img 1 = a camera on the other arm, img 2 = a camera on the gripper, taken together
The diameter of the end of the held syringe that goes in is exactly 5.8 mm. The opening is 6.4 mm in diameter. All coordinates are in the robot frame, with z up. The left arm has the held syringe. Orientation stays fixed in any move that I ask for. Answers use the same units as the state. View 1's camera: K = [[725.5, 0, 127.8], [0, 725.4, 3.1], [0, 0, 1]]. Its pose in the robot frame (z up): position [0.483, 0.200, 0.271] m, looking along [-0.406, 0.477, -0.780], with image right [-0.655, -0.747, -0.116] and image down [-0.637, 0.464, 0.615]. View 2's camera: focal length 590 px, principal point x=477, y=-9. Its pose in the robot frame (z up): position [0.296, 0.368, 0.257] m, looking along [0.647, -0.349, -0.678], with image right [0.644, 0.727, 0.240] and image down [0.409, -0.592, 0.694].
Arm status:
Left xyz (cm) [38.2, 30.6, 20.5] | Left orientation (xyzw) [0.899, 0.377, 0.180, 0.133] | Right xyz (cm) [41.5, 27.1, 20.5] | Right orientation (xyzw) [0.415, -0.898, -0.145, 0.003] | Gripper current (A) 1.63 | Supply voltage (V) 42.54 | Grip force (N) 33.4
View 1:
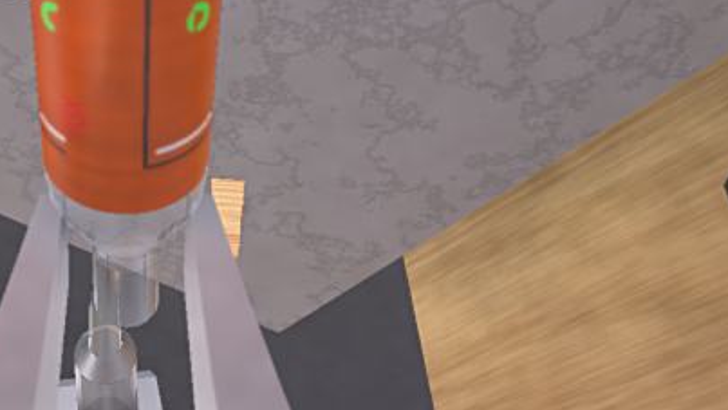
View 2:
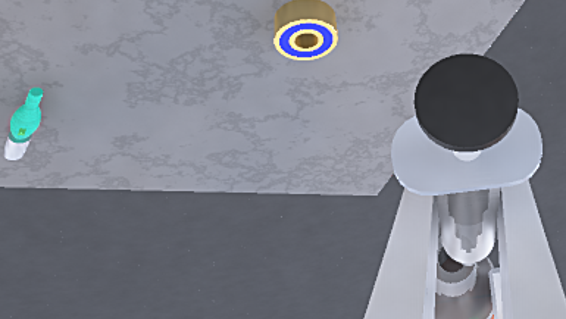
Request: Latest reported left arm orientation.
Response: [0.899, 0.377, 0.180, 0.133]
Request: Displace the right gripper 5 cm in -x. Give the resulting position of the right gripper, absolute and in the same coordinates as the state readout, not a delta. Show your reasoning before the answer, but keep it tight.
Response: Now at [41.5, 27.1, 20.5]
Move by [-5.0, 0.0, 0.0]
x: 41.5 - 5.0 = 36.5
y: 27.1 + 0.0 = 27.1
z: 20.5 + 0.0 = 20.5
Final answer: [36.5, 27.1, 20.5]
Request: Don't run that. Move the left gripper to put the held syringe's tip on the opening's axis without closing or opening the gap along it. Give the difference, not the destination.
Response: [-0.2, -0.3, 0.0]
